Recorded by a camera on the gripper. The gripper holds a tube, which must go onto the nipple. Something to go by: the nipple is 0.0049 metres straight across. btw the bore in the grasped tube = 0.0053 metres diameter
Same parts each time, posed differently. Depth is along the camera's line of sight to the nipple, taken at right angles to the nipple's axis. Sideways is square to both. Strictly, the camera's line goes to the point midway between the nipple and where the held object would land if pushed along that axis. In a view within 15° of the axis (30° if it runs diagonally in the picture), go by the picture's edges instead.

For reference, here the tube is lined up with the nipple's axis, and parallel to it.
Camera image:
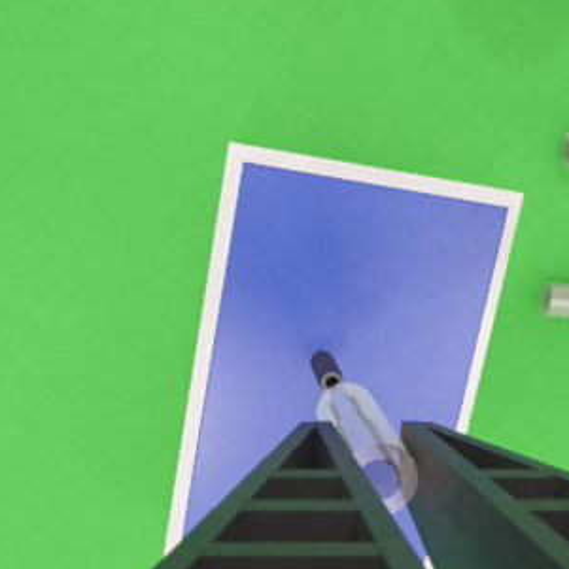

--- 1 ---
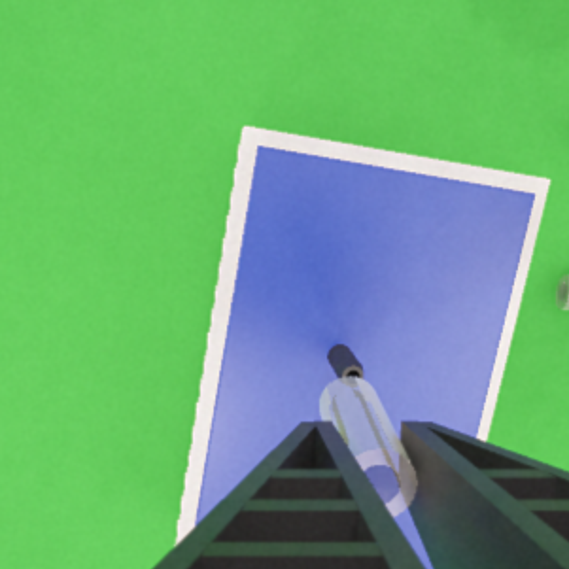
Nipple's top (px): (353, 376)
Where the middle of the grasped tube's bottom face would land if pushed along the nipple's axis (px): (338, 385)
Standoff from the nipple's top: 13 mm

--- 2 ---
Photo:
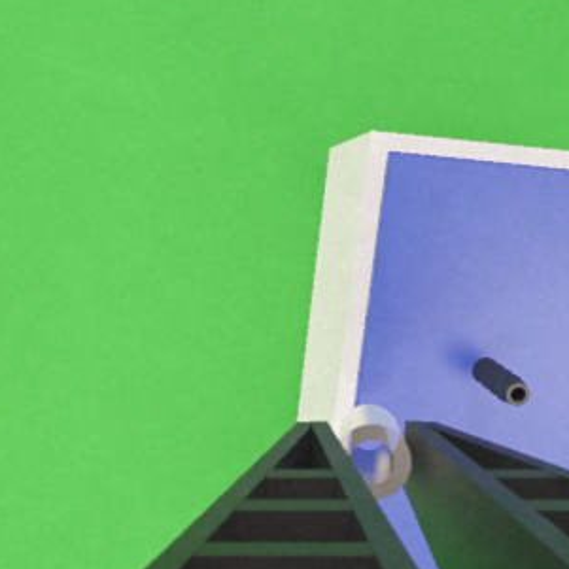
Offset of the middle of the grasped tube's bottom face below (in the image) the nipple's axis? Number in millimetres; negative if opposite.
6
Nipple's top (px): (518, 394)
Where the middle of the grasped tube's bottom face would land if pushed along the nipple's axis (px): (367, 430)
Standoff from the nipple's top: 2 mm

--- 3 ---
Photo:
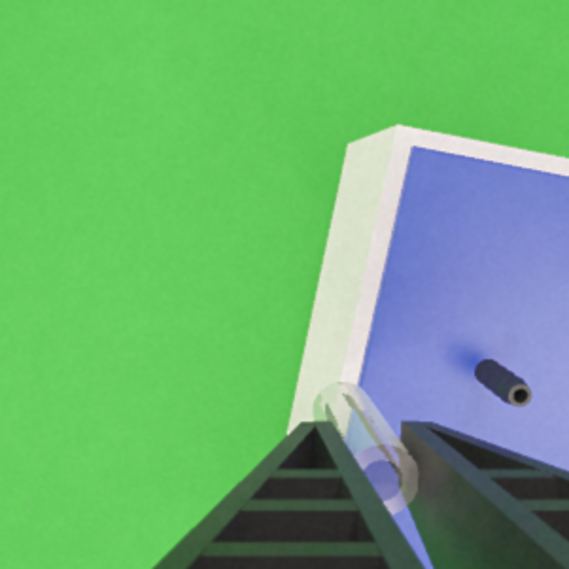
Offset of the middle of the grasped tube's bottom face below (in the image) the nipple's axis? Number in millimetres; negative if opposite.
1
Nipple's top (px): (520, 395)
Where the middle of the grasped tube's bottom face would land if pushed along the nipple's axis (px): (339, 404)
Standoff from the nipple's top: 3 mm

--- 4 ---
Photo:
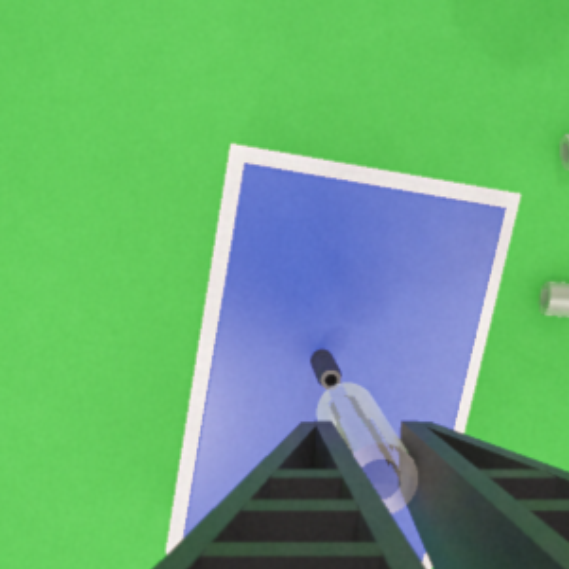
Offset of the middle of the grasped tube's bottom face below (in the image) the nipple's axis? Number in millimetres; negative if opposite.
0
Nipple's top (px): (331, 380)
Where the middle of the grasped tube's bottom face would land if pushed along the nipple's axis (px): (331, 379)
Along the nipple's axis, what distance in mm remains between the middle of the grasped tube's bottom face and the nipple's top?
Unclear from nearly end-on: roughly 12 to 28 mm. A look from the side would help.

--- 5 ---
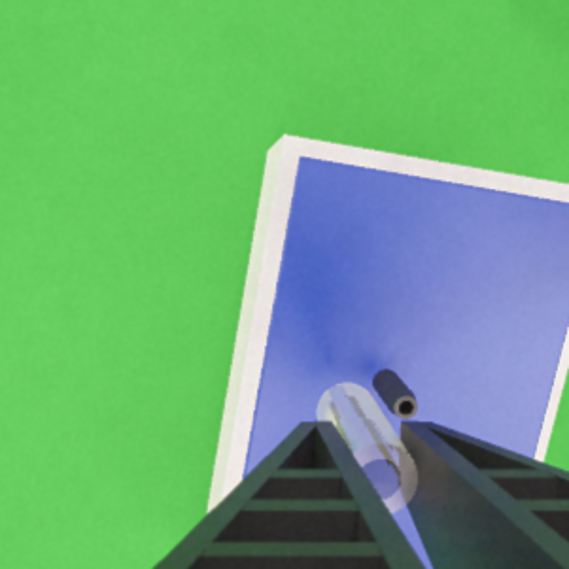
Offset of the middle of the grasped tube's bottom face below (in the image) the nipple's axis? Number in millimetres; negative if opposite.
0
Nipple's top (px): (406, 407)
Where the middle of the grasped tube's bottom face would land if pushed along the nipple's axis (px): (345, 409)
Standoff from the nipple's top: 1 mm

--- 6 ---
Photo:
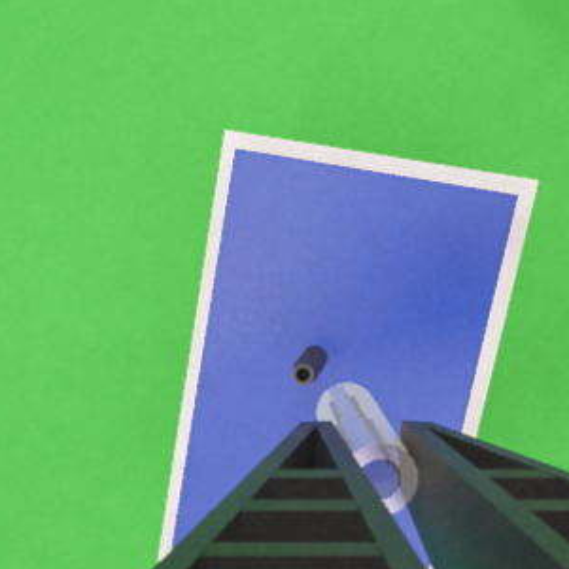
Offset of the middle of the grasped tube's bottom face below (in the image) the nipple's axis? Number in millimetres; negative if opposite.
3
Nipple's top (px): (302, 374)
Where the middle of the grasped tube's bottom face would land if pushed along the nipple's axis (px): (351, 395)
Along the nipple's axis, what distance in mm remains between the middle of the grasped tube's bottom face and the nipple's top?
Unclear from nearly end-on: roughly 2 to 17 mm. A look from the side would help.

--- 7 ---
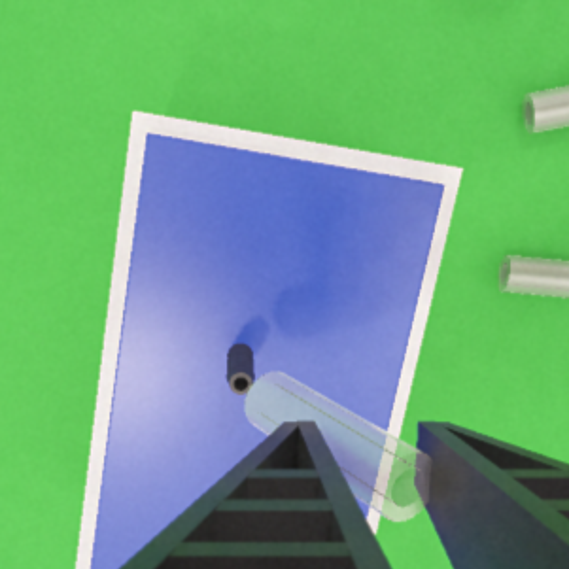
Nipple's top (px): (240, 383)
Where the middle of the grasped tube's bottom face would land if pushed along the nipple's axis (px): (267, 383)
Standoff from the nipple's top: 8 mm
